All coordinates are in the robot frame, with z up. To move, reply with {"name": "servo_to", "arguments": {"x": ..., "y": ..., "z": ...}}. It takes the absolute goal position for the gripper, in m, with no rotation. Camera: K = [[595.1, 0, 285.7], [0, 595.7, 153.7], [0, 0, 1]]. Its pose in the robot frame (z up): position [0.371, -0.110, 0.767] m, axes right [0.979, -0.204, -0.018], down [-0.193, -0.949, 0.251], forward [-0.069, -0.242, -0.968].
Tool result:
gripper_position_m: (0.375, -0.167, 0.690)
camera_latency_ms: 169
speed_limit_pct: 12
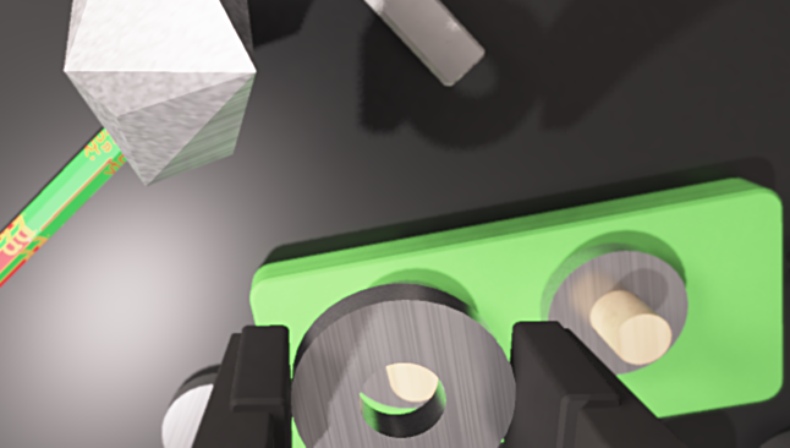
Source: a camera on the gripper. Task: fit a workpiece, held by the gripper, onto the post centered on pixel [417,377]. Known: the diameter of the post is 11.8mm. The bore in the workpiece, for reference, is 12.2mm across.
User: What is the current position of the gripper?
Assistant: (0.375, -0.167, 0.690)

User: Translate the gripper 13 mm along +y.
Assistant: {"name": "servo_to", "arguments": {"x": 0.375, "y": -0.154, "z": 0.690}}
